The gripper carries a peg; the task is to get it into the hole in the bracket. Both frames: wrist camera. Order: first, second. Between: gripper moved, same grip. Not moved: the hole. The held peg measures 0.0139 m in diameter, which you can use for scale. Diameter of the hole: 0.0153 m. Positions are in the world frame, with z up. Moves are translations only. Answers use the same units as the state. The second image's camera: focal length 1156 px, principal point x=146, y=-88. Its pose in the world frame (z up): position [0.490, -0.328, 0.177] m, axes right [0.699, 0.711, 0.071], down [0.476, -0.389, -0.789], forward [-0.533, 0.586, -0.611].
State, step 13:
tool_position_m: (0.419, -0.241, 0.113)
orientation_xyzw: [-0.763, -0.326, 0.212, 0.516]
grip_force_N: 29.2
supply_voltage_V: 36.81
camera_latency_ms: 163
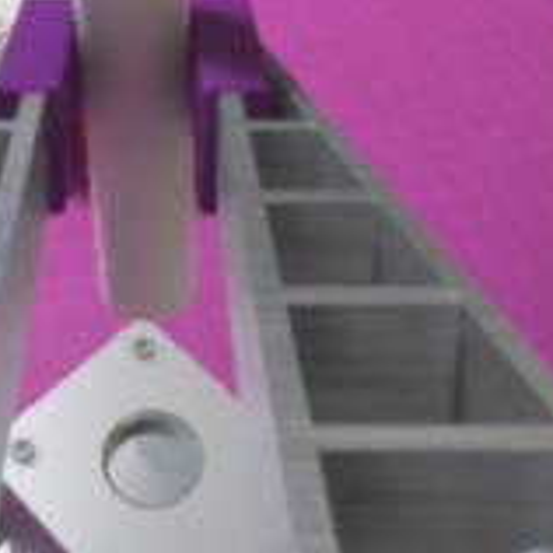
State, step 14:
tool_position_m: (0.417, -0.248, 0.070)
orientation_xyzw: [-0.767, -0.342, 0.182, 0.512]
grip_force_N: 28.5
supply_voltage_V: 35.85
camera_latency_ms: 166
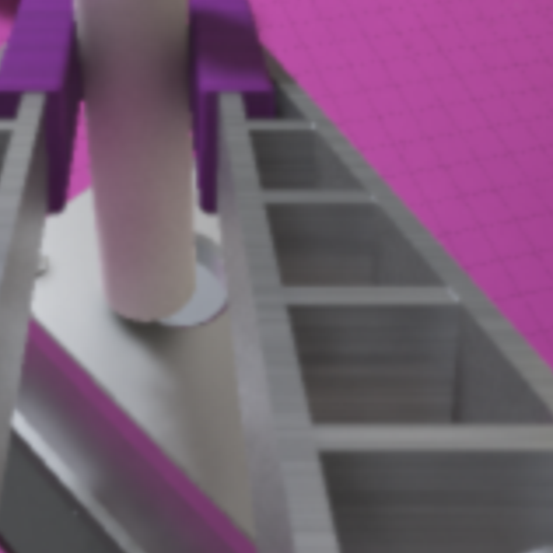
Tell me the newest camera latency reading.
166 ms

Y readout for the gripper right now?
-0.248

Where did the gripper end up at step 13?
(0.419, -0.241, 0.113)
